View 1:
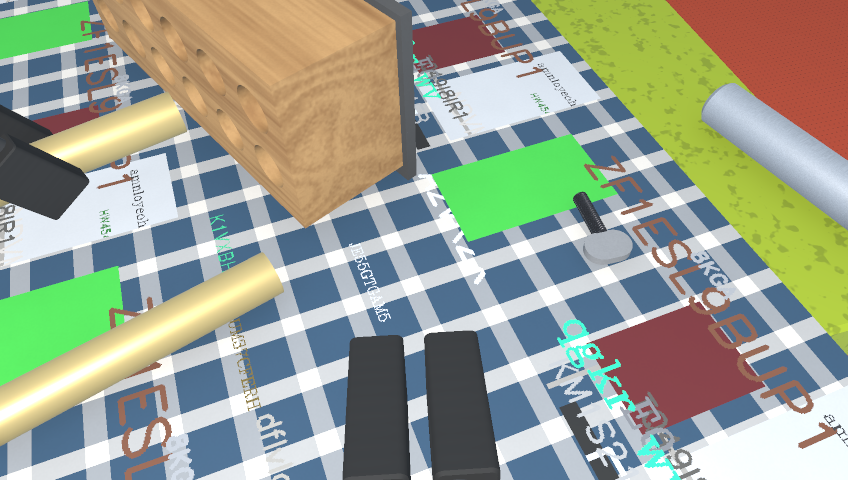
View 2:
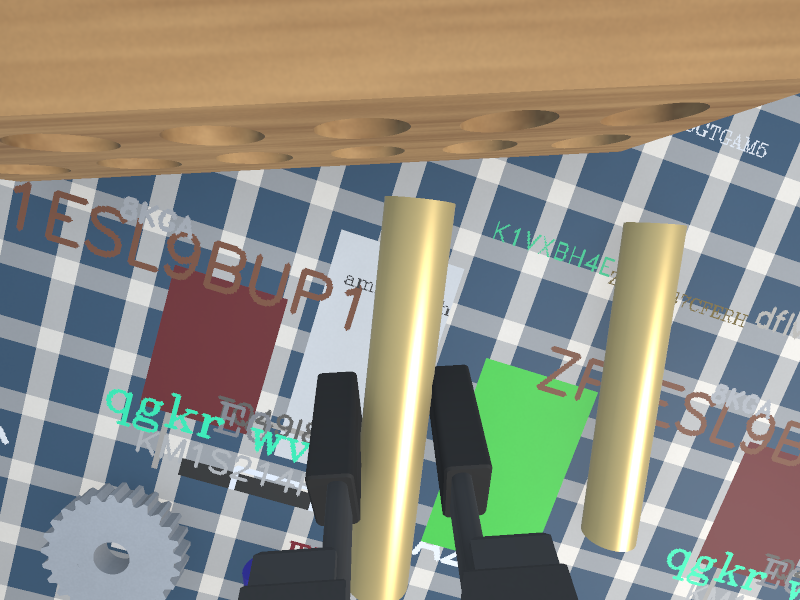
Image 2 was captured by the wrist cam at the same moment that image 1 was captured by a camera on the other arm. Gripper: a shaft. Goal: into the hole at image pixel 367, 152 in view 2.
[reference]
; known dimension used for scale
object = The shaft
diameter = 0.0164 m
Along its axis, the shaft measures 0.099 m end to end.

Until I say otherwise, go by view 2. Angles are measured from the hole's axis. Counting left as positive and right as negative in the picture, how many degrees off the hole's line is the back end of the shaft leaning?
9°
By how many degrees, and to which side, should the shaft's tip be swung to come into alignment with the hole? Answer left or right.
9 degrees, left
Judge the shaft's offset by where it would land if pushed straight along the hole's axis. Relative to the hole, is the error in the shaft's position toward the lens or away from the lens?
Toward the lens
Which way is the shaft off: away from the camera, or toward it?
toward
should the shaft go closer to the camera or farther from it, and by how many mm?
farther from the camera, 6.2 mm
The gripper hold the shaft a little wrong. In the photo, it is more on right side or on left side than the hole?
Right side
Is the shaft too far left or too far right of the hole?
right
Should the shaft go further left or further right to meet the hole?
left
